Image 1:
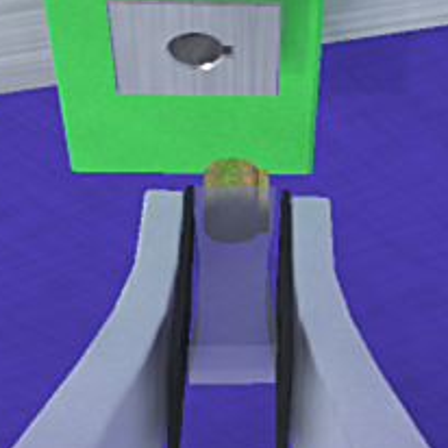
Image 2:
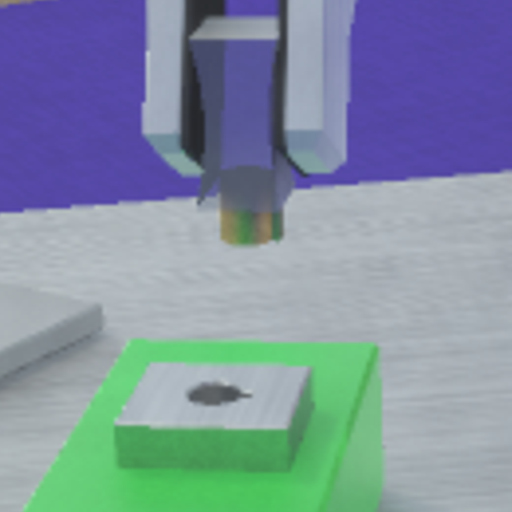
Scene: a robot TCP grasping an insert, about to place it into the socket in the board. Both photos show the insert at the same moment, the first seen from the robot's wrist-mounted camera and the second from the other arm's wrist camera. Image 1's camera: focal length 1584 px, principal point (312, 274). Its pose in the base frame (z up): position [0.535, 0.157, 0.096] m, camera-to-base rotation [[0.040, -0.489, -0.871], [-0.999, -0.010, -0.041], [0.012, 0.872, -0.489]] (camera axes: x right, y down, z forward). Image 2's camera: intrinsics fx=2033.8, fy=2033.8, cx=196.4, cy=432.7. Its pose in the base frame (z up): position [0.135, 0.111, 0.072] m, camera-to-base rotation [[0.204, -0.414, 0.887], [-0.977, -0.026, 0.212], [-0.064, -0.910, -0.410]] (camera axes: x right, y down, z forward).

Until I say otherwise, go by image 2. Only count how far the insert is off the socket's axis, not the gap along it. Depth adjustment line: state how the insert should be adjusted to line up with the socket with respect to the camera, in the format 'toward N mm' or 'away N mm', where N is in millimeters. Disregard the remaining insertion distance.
toward 1 mm

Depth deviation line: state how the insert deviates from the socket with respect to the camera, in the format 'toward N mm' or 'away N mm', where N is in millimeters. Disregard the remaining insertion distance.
away 1 mm
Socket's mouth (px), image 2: (215, 392)
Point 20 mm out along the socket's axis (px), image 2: (205, 244)

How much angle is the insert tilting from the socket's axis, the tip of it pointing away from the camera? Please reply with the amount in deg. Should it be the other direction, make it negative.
1
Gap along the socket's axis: 20 mm

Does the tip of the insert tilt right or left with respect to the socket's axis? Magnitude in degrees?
Left, 1 degree
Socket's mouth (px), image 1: (195, 51)
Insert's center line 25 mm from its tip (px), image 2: (241, 39)
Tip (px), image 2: (247, 237)
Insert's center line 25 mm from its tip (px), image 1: (234, 354)
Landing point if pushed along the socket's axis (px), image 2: (256, 386)
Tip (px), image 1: (231, 171)
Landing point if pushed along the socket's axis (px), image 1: (233, 41)
